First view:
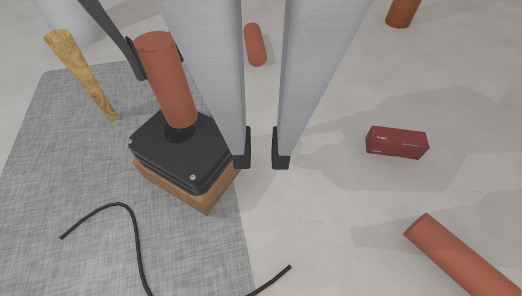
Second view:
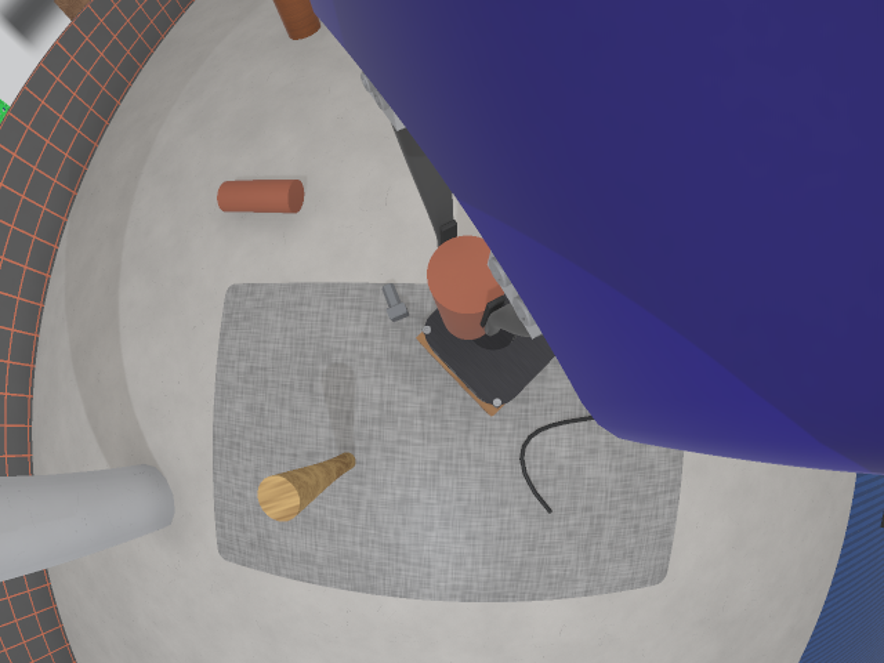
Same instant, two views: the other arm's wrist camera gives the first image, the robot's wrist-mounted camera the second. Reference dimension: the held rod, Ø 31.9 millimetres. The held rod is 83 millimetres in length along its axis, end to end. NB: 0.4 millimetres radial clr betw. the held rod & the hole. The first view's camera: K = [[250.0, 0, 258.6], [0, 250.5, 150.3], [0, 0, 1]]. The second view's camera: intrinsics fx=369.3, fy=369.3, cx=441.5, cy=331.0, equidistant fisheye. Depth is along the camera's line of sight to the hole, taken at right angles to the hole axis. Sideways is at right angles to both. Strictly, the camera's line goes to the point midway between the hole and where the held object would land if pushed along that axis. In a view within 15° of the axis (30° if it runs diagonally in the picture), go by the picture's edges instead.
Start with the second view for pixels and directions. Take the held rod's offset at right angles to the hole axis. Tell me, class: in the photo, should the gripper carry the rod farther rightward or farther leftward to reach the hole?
It should carry it farther rightward.
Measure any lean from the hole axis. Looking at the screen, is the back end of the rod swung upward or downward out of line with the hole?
downward
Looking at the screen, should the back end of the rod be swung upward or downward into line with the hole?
upward
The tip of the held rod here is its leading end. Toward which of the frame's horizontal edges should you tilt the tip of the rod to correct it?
Toward the bottom edge
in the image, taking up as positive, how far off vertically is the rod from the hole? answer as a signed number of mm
+6 mm
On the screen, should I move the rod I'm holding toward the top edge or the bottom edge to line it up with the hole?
bottom
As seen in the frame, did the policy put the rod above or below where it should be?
Above
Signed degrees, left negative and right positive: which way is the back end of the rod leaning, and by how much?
-2°
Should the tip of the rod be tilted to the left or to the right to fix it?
The tip should be tilted to the left.
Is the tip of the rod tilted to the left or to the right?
The tip is tilted to the right.
